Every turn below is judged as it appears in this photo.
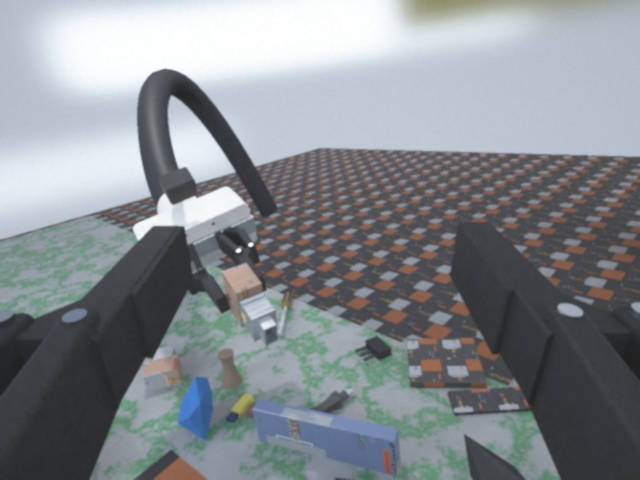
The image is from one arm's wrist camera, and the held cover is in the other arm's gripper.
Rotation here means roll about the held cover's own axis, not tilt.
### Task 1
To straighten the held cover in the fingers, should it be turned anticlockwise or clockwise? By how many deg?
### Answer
Anticlockwise, 8°
